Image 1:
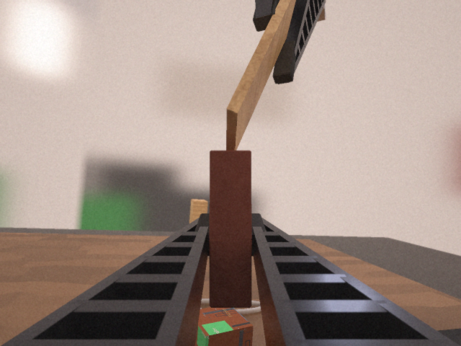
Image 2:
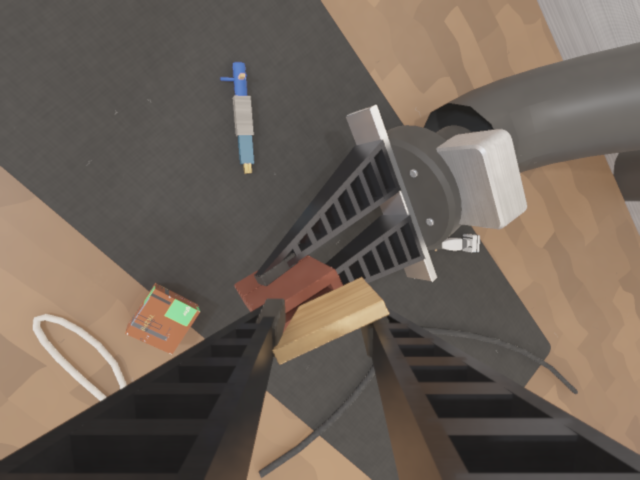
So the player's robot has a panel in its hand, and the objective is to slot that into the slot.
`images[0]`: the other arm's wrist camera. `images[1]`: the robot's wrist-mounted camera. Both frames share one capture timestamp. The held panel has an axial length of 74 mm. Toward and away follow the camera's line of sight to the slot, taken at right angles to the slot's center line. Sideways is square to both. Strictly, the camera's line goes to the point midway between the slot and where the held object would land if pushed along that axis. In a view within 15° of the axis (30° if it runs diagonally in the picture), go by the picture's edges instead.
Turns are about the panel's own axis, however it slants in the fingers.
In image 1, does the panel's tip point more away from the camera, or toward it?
Toward
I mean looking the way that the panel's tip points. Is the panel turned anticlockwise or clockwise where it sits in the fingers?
Anticlockwise
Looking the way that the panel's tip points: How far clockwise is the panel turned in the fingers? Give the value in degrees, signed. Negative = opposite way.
-25
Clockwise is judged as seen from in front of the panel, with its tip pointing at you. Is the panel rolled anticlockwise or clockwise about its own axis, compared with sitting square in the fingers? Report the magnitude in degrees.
Clockwise, 25°
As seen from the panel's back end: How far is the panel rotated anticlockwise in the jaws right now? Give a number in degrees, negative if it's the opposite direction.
25
